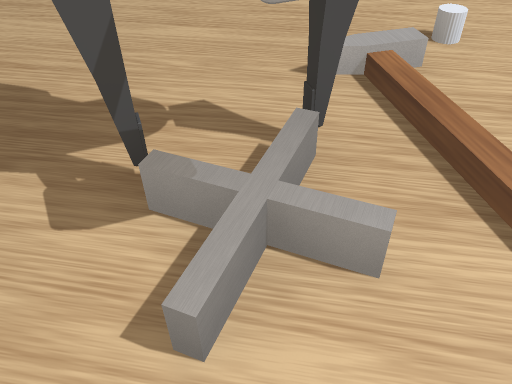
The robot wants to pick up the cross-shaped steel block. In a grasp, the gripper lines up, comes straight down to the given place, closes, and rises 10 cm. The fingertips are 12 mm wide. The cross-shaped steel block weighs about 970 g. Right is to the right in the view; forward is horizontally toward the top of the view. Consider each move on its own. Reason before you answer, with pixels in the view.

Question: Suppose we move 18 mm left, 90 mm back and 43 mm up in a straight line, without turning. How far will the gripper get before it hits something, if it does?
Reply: Path of the gripper's tip: (230, 141) to (171, 180)
Height above the table: 15 mm to 58 mm
After 6 mm, a finger hits the cross-shaped steel block at (310, 110).
Answer: About 6 mm

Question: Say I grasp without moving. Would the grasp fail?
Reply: Open fingertips: (148, 158) and (305, 125)
Their height above the table: 15 mm
Way in: clear.
The fingers overlap it by 17 mm from their tips.
They only catch its edge, so the first finger pushes it aside.
Answer: Yes

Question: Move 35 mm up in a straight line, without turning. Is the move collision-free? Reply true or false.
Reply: Path of the gripper's tip: (230, 141) to (227, 90)
Height above the table: 15 mm to 49 mm
Nothing is in the way.
Answer: true

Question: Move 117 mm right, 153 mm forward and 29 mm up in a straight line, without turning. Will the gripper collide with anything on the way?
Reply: Path of the gripper's tip: (230, 141) to (376, 5)
Height above the table: 15 mm to 44 mm
Nothing is in the way.
Answer: No

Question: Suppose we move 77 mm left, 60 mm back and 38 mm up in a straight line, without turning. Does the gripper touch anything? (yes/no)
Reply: Path of the gripper's tip: (230, 141) to (54, 149)
Height above the table: 15 mm to 53 mm
After 6 mm, a finger hits the cross-shaped steel block at (304, 109).
Answer: yes
